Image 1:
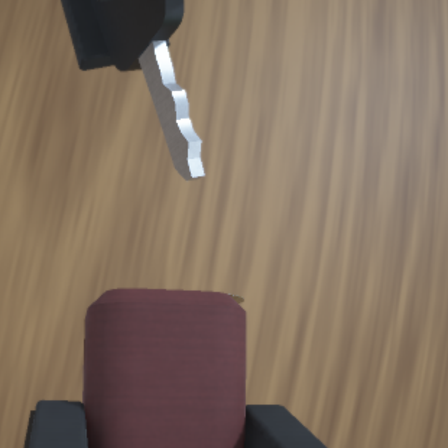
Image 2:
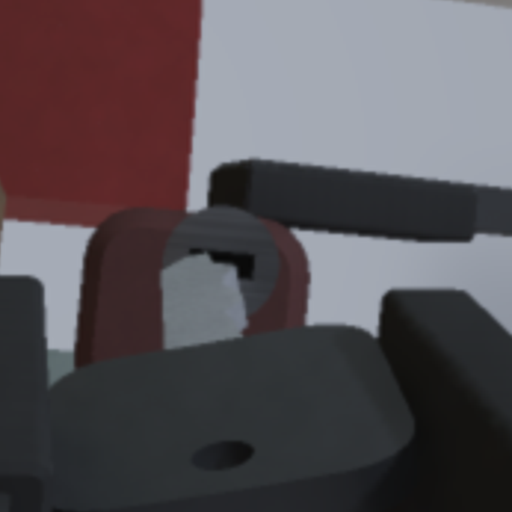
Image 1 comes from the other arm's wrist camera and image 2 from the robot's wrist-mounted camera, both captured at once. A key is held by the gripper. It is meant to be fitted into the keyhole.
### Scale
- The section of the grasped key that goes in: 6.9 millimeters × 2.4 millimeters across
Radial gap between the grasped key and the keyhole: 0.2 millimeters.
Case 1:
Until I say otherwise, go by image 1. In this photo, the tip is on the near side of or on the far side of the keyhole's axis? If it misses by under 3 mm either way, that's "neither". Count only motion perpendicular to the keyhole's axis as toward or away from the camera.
neither
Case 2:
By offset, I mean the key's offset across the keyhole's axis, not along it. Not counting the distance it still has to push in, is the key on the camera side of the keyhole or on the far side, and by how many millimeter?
On the far side, 1.9 mm.
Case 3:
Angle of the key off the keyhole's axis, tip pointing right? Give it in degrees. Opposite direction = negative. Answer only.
16
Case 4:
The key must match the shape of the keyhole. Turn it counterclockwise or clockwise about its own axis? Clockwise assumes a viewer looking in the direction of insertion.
Clockwise
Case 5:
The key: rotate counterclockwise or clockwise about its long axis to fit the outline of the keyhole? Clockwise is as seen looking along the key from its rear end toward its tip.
Clockwise
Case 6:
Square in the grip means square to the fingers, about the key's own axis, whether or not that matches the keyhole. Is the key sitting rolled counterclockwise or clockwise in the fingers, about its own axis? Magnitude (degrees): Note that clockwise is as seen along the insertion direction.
Counterclockwise, 14 degrees
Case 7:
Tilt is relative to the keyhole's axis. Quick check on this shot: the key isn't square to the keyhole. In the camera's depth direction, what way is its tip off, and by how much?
Away from the camera, 9°
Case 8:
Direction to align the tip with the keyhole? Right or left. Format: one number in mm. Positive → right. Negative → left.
0.8
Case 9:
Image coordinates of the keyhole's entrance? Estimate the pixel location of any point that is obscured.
(202, 300)
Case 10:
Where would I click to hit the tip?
(195, 178)
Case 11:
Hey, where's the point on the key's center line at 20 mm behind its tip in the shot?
(159, 69)
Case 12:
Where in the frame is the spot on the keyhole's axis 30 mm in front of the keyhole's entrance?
(198, 120)
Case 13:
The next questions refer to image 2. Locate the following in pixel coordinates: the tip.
(198, 267)
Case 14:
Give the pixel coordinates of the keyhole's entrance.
(220, 264)
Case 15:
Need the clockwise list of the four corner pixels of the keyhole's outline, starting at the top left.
(189, 248), (255, 254), (252, 280), (186, 274)
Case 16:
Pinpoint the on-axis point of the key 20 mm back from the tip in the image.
(209, 344)
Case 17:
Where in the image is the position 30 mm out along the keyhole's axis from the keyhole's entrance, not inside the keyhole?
(220, 265)
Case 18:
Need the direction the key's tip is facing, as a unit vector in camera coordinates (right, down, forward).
[0.11, -0.24, 0.97]
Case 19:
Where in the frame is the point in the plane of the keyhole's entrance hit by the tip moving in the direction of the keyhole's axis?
(202, 266)
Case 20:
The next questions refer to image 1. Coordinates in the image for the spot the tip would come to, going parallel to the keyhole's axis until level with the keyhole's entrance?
(197, 302)
